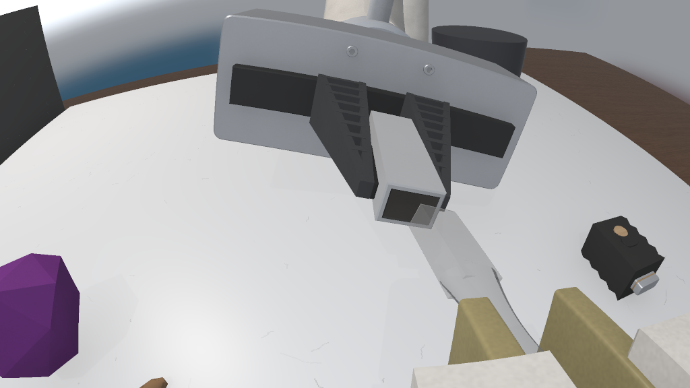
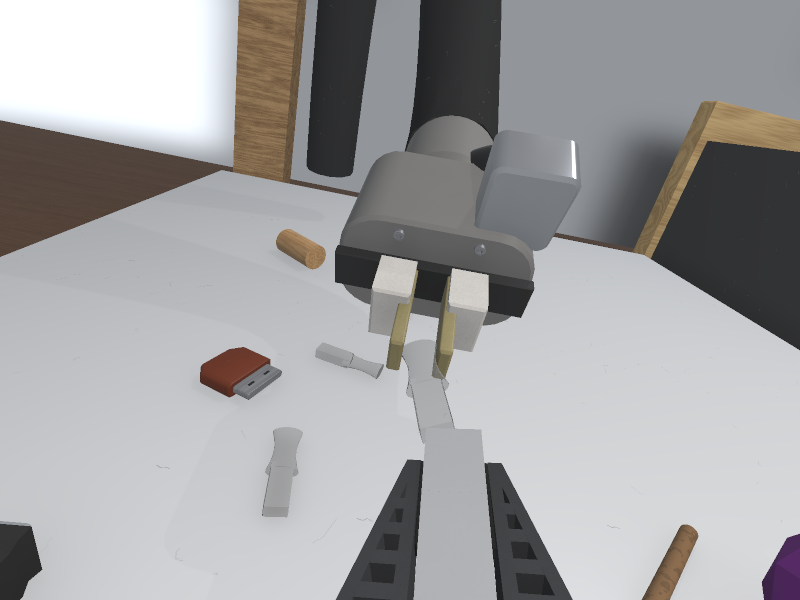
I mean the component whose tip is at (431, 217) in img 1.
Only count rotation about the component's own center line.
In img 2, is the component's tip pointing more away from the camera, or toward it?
toward
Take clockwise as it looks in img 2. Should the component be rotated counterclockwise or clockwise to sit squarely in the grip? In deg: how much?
21.6° clockwise
